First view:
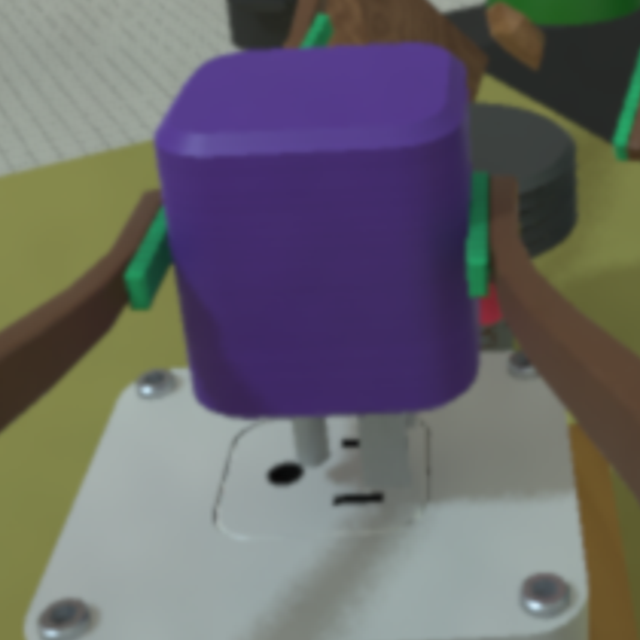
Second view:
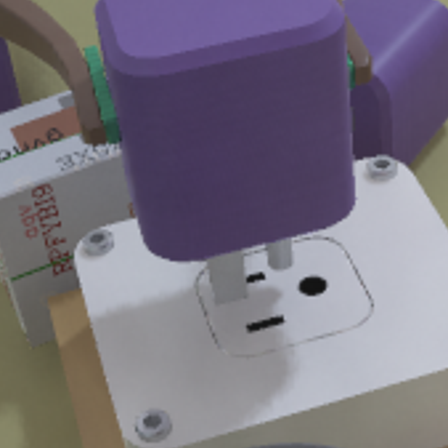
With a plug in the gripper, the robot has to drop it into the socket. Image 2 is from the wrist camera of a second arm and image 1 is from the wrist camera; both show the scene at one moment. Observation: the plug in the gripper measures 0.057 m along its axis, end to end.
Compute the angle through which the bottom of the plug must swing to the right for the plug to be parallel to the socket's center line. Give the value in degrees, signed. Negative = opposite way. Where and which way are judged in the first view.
0
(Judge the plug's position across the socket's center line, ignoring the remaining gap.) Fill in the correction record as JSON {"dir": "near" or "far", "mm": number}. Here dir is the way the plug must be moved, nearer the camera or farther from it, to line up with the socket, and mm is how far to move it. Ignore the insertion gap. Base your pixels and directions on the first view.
{"dir": "far", "mm": 3.9}
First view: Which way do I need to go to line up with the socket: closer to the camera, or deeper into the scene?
Deeper into the scene.
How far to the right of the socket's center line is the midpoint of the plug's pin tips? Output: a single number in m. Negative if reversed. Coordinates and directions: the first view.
0.0043
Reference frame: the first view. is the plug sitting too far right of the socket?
yes
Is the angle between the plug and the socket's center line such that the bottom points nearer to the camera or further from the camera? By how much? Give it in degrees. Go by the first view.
1 degree further
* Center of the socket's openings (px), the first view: (326, 471)
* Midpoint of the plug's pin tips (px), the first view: (355, 457)
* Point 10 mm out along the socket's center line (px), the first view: (319, 413)
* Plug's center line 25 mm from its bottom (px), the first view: (338, 303)
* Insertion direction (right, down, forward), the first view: [0.04, 0.94, 0.34]
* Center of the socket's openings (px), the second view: (282, 294)
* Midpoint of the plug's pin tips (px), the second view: (250, 271)
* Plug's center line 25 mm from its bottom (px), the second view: (235, 161)
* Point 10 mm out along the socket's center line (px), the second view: (277, 253)
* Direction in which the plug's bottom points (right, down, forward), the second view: [0.01, 0.72, 0.70]
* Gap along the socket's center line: 0.0046 m
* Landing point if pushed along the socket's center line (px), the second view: (252, 290)
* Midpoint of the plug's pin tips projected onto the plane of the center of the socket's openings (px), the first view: (357, 484)
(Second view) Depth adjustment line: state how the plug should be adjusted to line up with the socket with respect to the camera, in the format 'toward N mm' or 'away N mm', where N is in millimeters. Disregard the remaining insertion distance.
toward 2.2 mm
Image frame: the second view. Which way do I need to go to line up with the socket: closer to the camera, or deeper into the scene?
Closer to the camera.
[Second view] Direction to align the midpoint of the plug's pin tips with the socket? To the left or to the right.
Right
